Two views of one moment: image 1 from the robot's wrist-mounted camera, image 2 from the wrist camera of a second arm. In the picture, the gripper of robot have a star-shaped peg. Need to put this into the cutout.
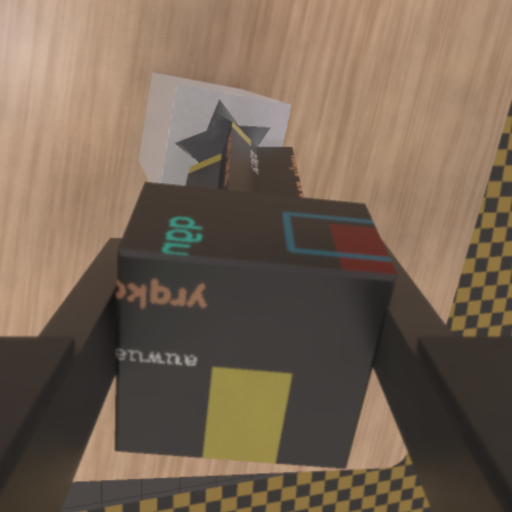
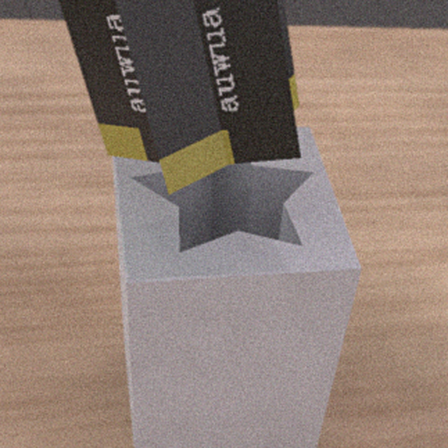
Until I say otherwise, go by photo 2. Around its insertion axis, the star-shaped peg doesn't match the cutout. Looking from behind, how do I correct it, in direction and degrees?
Clockwise by 7°
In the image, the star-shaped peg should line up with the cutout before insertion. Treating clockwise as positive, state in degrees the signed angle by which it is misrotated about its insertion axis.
-7°
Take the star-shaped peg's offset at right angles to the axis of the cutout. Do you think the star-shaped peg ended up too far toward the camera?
Yes
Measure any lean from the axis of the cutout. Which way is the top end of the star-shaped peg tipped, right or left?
It's tipped left.
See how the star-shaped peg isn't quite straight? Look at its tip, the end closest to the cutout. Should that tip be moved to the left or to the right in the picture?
Left
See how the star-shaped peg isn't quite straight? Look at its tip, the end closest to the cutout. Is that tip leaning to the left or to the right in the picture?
Right
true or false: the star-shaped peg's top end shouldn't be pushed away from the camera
true
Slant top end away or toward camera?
toward
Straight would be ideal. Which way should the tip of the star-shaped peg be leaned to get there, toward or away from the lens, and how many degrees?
Away from the lens, 12°
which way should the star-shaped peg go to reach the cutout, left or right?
right
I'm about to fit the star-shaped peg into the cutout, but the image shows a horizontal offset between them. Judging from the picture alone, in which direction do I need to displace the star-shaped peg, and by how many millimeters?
Right, 3.9 mm.
